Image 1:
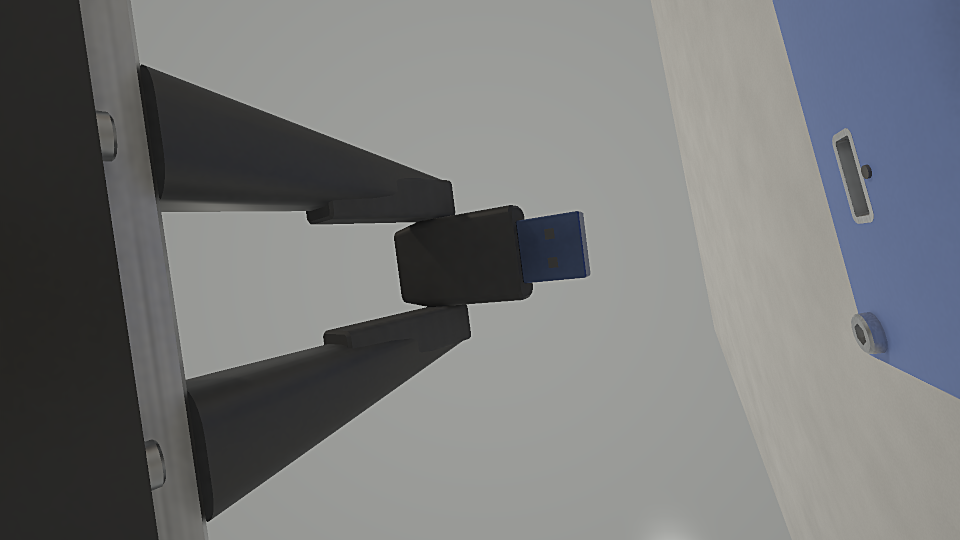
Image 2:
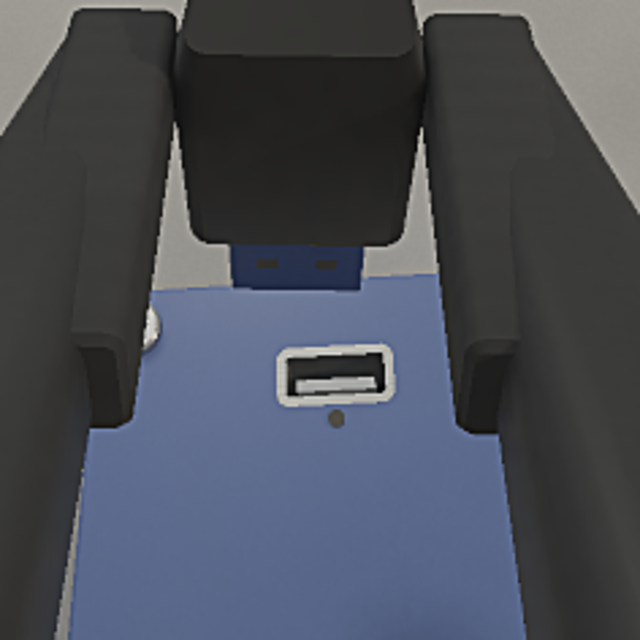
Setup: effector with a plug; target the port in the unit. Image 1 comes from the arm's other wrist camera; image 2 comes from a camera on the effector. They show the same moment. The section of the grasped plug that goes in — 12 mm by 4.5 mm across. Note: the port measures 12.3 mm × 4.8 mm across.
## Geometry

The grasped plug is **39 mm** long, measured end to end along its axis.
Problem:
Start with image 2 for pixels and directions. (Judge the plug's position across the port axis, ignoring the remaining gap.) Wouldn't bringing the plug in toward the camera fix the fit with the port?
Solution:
No
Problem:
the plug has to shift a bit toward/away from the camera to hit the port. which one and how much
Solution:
away, 2.8 mm
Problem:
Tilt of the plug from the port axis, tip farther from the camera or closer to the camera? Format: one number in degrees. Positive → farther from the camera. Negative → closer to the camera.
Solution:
-1
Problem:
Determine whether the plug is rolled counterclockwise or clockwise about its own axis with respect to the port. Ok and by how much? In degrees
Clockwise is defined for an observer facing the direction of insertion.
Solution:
2° clockwise
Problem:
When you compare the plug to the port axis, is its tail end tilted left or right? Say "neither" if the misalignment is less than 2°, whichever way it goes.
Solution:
Right
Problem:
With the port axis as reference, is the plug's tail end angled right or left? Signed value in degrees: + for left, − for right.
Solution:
-7
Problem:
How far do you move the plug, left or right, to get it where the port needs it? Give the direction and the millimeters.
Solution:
0.9 mm right
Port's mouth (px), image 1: (852, 177)
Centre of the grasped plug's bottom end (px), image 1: (584, 243)
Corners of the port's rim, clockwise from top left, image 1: (835, 142), (848, 134), (870, 214), (856, 217)
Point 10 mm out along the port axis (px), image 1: (776, 196)
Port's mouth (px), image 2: (335, 374)
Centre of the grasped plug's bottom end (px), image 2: (296, 268)
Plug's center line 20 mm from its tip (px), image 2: (298, 159)
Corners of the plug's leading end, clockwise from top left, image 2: (234, 245), (359, 247), (360, 292), (231, 290)
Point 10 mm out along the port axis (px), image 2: (327, 347)
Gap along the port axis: 40.8 mm
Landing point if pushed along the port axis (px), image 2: (334, 399)
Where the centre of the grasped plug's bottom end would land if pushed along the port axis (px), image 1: (861, 174)
